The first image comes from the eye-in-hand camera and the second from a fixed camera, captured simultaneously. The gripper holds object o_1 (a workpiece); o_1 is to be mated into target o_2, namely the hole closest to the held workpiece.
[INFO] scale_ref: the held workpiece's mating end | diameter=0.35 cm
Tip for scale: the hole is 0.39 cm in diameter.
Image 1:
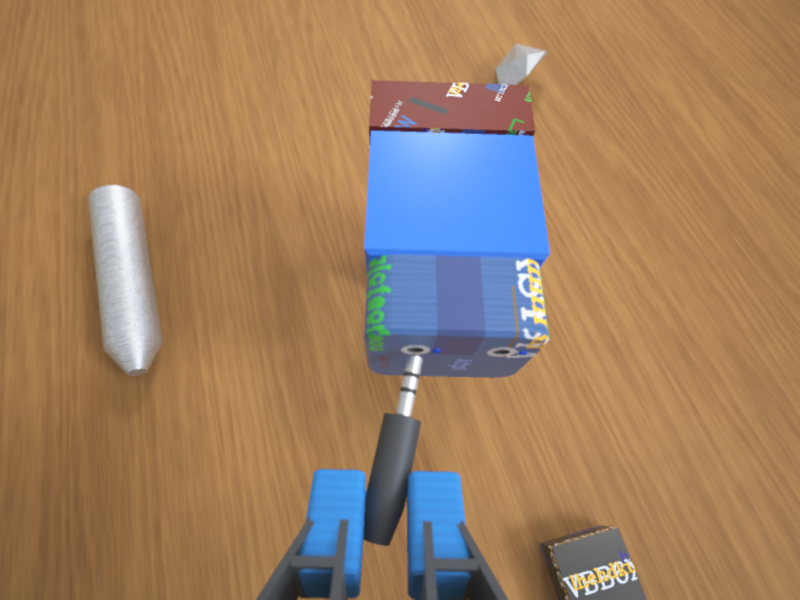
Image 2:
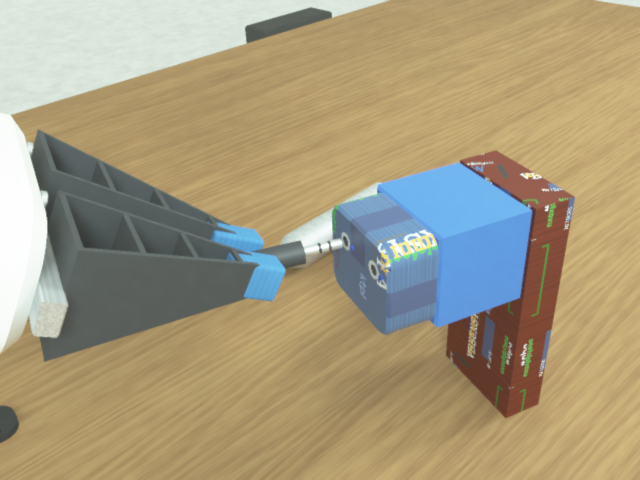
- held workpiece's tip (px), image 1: [415, 355]
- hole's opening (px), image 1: [415, 349]
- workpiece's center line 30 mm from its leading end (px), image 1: [385, 496]
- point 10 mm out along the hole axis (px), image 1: [415, 393]
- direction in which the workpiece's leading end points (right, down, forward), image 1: [0.22, -0.91, 0.34]
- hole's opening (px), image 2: [345, 241]
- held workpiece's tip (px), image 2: [342, 242]
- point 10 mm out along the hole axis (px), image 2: [319, 249]
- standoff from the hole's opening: 1 mm
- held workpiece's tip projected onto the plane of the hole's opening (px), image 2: [345, 241]
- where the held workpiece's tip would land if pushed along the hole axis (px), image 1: [415, 350]
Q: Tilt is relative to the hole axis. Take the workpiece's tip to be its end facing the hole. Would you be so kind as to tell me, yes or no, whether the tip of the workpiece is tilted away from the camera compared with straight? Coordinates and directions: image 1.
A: No
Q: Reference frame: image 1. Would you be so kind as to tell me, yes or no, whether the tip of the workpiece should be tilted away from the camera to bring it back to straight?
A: Yes
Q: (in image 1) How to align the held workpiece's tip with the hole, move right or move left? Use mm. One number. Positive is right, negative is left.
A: 0
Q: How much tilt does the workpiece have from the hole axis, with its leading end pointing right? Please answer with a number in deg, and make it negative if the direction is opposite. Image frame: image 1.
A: 11.6
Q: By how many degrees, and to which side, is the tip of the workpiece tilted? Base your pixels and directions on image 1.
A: 11.6° to the right
